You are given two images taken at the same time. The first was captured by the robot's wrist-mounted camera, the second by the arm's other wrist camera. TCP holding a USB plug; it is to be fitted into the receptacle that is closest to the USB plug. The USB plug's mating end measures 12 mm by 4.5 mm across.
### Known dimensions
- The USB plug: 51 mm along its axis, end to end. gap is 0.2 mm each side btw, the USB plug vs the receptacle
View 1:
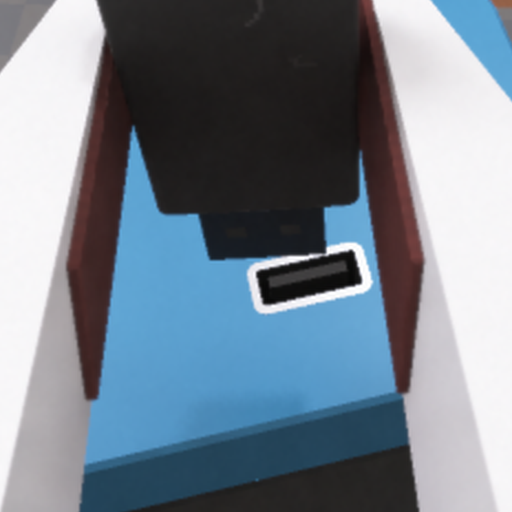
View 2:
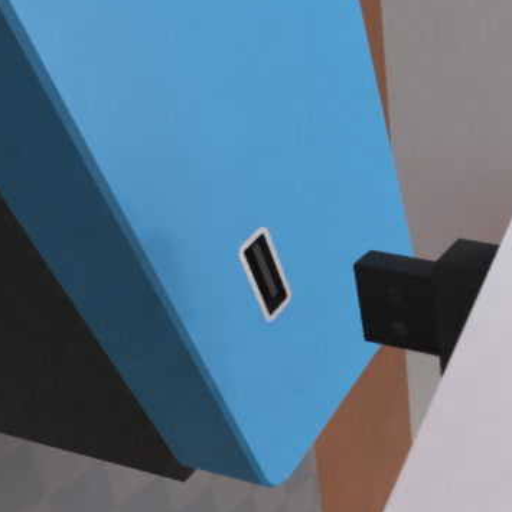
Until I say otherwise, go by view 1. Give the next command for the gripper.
Turn the USB plug 11 degrees counterclockwise, as seen from its back end. Shift the USB plug 4.1 mm right and 5.5 mm away from the camera. Then push it straight in.
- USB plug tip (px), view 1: (267, 239)
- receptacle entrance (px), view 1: (309, 277)
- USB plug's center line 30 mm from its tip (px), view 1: (240, 58)
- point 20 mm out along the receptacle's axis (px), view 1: (301, 191)
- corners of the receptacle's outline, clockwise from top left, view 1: (254, 271), (353, 248), (364, 284), (262, 307)
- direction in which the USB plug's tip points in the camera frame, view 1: [0.06, 0.60, 0.80]
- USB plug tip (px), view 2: (366, 295)
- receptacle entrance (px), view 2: (266, 275)
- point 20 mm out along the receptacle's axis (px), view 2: (387, 298)
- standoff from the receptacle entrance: 20.5 mm
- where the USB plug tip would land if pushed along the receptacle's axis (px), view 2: (235, 270)
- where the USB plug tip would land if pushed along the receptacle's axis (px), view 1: (279, 323)
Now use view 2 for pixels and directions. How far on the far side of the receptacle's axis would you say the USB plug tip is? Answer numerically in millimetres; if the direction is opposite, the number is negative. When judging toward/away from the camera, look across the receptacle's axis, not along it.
-6.8
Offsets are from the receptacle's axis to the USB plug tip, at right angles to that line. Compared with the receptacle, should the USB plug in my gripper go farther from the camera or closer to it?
It should go farther from the camera.
